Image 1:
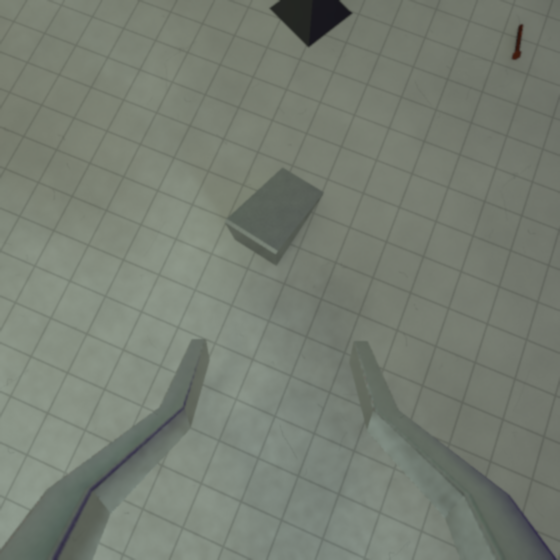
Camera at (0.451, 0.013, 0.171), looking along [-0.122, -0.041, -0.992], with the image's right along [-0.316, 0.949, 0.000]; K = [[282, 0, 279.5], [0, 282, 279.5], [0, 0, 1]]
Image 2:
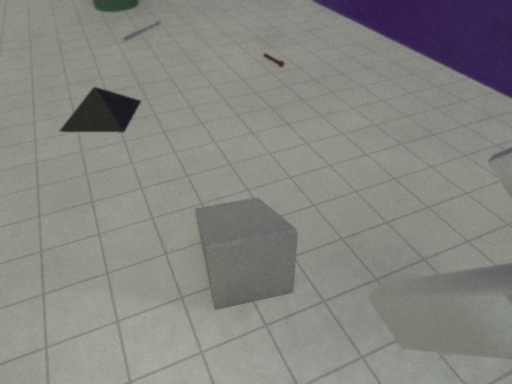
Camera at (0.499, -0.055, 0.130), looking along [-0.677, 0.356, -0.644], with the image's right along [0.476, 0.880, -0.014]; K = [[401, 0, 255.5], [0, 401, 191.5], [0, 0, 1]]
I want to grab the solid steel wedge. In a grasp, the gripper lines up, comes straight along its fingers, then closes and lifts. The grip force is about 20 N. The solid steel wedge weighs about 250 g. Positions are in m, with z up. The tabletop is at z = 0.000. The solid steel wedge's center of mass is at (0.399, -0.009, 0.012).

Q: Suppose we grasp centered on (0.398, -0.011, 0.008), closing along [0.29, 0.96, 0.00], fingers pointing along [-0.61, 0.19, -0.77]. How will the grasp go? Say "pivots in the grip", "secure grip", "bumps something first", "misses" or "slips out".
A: secure grip
